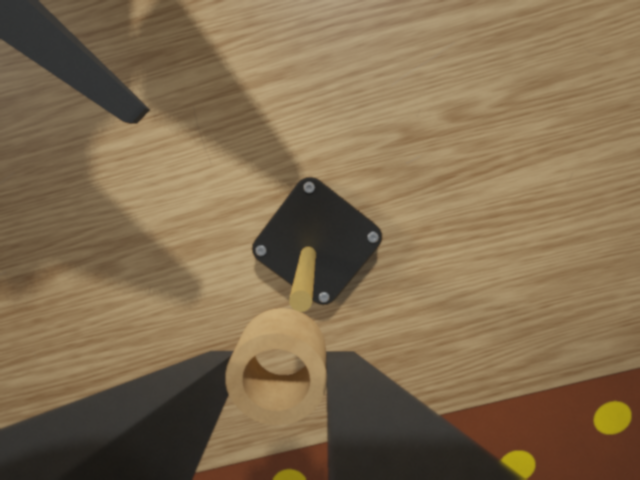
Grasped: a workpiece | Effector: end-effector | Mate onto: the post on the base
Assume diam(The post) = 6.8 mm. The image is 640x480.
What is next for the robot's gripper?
Shift the workpiece 8.0 mm toward the viewer. Then push it straight on.
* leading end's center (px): (282, 348)
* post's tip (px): (300, 301)
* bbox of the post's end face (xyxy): [289, 290, 311, 311]
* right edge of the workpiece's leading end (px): (324, 356)
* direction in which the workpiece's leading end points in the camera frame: [0.00, -0.19, 0.98]
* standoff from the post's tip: 15.2 mm
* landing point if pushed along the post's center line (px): (288, 324)
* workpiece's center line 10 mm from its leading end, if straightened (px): (278, 369)
